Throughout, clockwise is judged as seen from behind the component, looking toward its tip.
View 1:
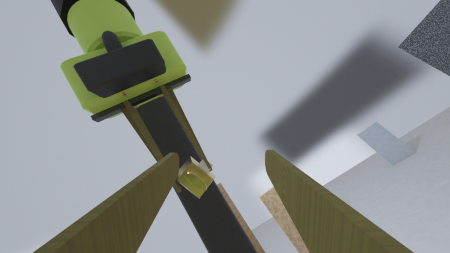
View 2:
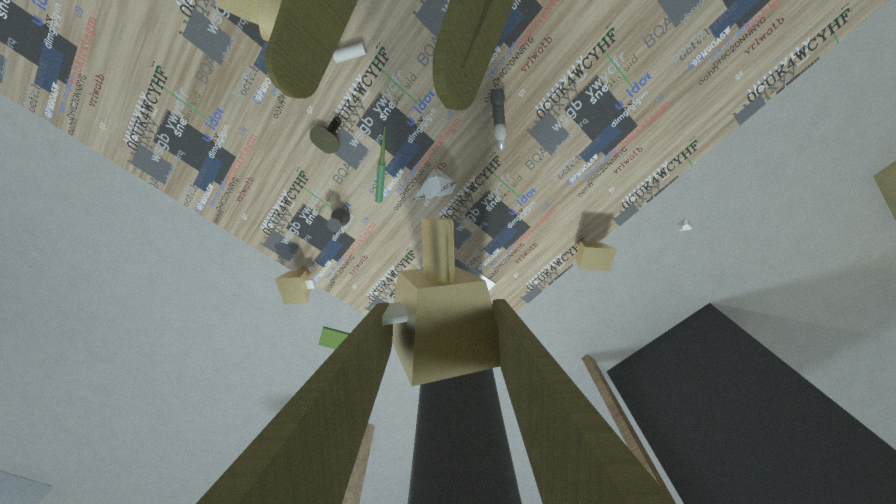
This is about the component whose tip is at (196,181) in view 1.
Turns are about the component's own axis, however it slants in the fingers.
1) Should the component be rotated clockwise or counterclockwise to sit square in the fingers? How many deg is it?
Counterclockwise, 20 degrees
